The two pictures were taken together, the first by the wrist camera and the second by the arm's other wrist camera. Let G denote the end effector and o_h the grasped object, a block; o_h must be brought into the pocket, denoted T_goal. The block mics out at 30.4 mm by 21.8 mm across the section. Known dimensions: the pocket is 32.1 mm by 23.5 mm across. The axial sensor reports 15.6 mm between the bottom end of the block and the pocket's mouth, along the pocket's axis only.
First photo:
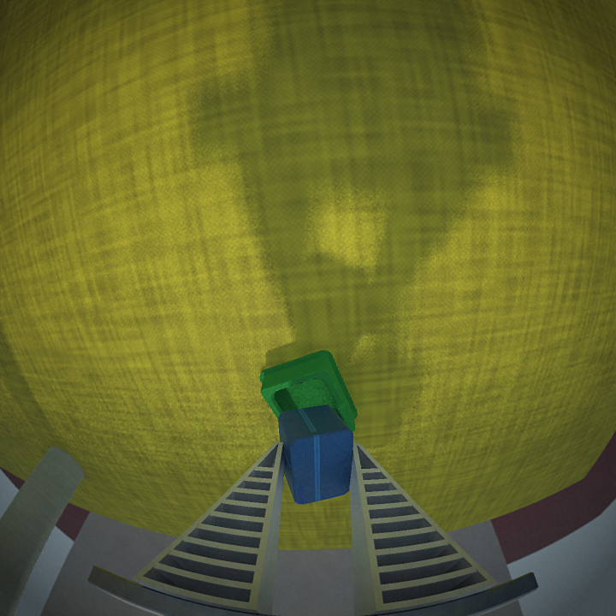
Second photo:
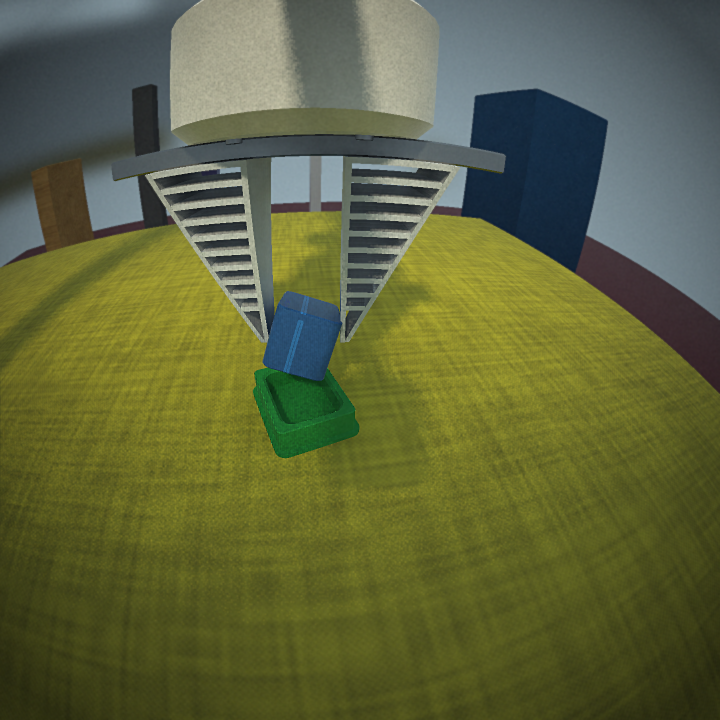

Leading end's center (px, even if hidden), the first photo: (306, 440)
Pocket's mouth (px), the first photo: (310, 412)
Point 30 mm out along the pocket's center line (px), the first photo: (308, 466)
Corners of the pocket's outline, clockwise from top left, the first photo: (270, 394), (321, 378), (346, 428), (300, 441)
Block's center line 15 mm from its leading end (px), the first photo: (317, 460)
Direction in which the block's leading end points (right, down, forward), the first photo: [-0.27, -0.12, 0.96]
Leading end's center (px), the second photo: (295, 359)
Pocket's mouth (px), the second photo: (300, 389)
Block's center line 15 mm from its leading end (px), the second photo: (306, 321)
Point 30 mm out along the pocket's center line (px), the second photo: (296, 324)
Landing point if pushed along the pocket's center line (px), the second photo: (297, 390)
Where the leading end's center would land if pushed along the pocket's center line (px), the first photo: (307, 414)
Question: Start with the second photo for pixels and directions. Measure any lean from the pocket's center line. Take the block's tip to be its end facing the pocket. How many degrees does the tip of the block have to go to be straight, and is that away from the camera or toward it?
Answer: 13.8°, away from the camera
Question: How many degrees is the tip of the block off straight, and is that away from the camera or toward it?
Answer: 13.8°, toward the camera
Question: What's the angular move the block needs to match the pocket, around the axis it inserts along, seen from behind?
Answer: 23.2 degrees counterclockwise
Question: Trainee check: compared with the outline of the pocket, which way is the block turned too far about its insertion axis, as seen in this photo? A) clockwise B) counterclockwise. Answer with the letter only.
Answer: A
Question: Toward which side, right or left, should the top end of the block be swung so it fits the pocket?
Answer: left
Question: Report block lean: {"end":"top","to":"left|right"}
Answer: {"end":"top","to":"right"}
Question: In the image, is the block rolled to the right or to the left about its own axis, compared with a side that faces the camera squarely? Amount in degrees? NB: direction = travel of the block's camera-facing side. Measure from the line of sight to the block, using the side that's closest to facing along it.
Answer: 2.2° right
